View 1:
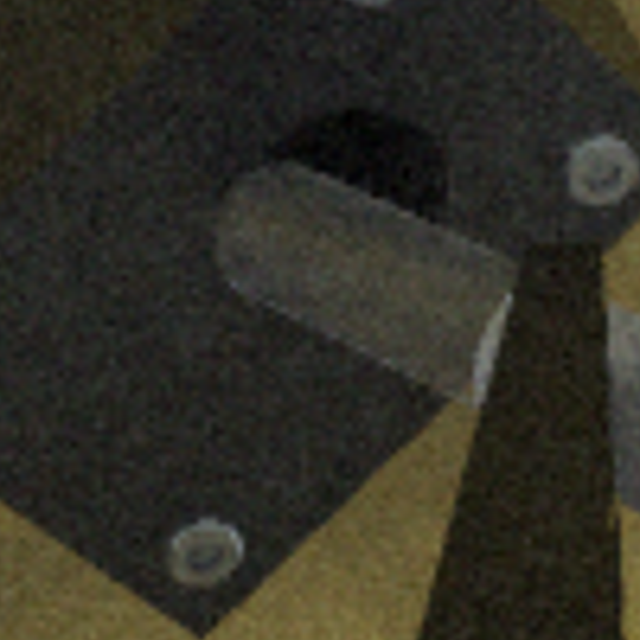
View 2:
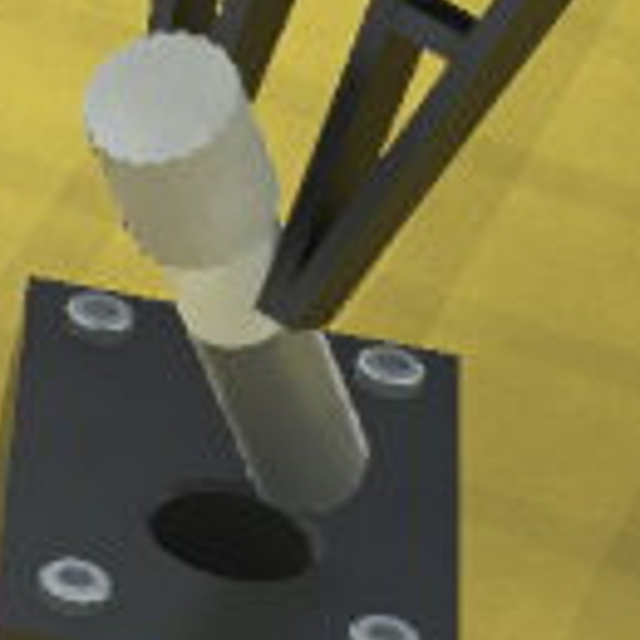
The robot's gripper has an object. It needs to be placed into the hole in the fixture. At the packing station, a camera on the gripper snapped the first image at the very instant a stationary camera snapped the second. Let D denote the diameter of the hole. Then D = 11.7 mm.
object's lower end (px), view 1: [261, 223]
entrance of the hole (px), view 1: [349, 196]
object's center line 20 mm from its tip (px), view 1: [493, 333]
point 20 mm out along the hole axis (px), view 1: [404, 356]
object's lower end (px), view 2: [312, 468]
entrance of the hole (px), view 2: [233, 529]
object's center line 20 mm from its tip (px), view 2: [249, 314]
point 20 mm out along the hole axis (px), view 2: [289, 293]
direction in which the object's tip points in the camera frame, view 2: [0.26, 0.53, 0.81]
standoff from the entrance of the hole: 3.9 mm
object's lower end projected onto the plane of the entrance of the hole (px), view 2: [301, 512]
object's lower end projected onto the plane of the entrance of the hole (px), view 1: [253, 195]
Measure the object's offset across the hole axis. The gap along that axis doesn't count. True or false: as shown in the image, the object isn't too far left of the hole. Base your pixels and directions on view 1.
False
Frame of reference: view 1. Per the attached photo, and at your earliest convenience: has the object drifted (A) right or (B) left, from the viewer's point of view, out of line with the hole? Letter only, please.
B
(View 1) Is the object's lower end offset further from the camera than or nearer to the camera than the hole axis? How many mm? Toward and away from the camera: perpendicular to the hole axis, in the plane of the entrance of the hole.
nearer, 2.3 mm
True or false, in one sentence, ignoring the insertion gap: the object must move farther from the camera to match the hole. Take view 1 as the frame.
True, it must move farther from the camera.
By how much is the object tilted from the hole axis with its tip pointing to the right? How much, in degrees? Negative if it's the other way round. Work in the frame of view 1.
-33
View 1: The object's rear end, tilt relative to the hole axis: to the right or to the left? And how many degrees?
right, 33°
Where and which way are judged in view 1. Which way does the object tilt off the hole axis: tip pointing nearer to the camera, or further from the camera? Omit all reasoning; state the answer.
nearer
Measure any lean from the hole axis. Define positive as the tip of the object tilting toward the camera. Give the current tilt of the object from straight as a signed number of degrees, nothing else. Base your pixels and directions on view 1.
9
